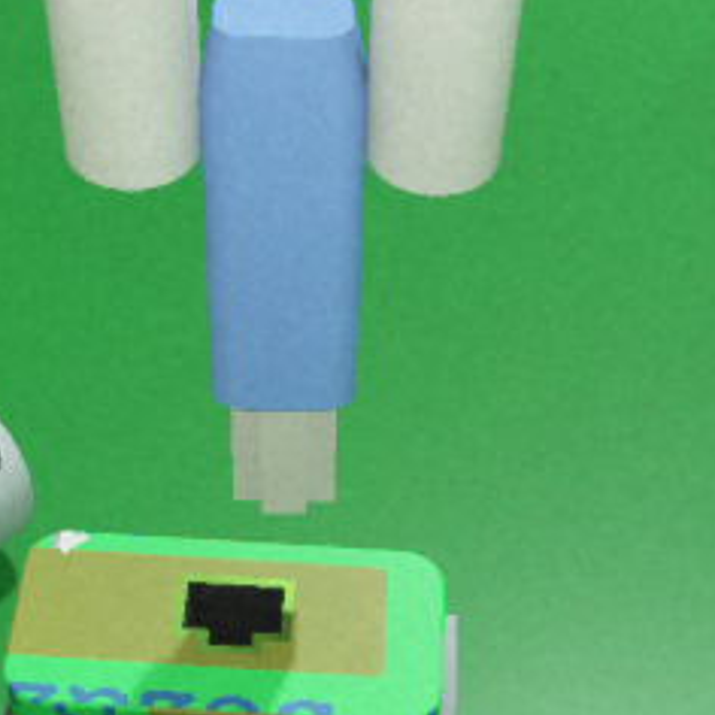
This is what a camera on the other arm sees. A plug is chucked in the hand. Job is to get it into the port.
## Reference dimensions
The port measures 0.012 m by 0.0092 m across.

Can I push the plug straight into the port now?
Not yet. Tilt the plug's back end 10.2 degrees toward the viewer, pivoting on its tip. Twist it 3.3 degrees clockwise, as seen from its back end. Move the plug 6.3 mm to the left and 7.9 mm toward the viewer. Then push it straight in.
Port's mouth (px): [234, 607]
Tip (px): [284, 484]
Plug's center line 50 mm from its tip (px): [283, 76]
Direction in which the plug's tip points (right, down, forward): [-0.02, 0.69, 0.72]
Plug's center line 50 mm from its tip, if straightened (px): [285, 130]
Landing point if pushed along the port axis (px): [284, 555]
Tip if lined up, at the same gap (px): [231, 538]
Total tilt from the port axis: 10.2 degrees
